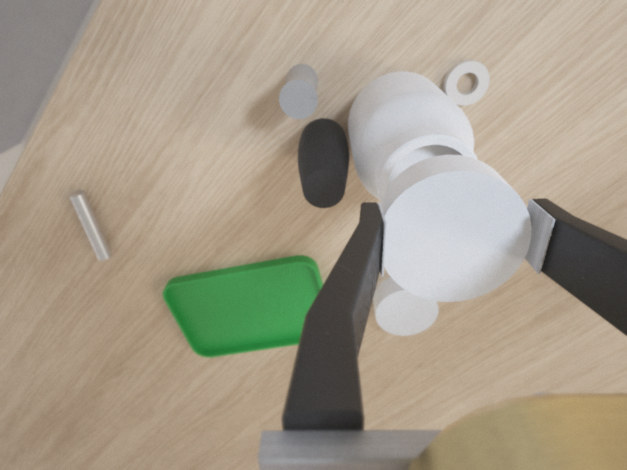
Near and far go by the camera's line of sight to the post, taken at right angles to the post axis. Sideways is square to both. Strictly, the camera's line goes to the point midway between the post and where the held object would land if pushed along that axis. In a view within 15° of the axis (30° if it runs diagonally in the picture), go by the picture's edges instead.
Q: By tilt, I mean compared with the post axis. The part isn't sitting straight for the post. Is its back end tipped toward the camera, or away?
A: Toward

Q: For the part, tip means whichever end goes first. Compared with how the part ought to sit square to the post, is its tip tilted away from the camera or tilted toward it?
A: Away from the camera

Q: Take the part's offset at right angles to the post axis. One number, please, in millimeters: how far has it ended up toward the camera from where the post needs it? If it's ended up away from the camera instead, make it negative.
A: +2.1 mm

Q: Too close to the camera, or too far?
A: Too close.

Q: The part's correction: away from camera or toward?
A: Away from the camera.

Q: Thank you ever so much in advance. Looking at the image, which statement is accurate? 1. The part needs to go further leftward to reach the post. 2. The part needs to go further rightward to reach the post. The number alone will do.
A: 2

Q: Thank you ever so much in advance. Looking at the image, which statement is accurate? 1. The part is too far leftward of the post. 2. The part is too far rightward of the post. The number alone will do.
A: 1

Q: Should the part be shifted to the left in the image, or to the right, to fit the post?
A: It should be shifted to the right.

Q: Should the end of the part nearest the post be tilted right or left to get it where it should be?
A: left
